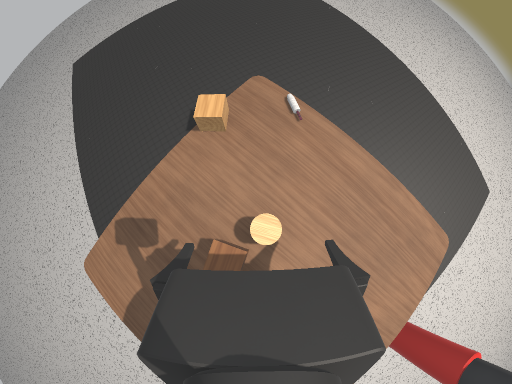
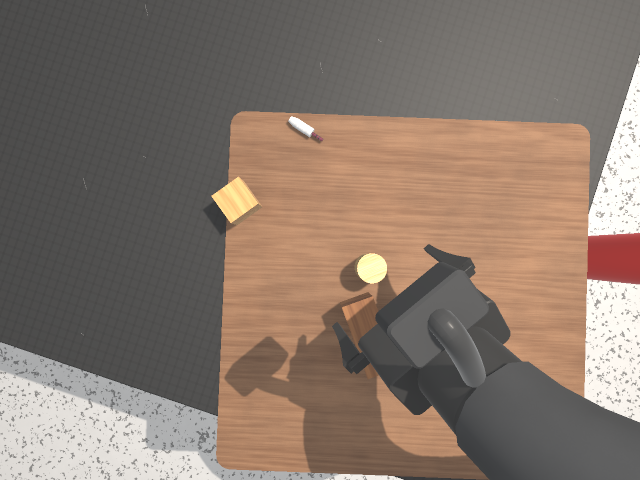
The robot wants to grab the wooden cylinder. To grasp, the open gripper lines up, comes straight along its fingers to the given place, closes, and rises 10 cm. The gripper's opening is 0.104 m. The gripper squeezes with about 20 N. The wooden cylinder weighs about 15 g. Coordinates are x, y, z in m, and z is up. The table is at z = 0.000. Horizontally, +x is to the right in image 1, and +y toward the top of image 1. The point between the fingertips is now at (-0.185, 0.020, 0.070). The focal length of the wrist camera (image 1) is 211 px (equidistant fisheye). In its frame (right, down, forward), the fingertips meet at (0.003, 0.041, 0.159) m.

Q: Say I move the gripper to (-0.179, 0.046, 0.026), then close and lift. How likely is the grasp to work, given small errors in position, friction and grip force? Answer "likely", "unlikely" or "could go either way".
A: could go either way

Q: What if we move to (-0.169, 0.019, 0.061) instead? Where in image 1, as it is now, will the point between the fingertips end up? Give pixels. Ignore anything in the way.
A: (279, 245)

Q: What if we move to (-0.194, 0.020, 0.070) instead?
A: (247, 245)
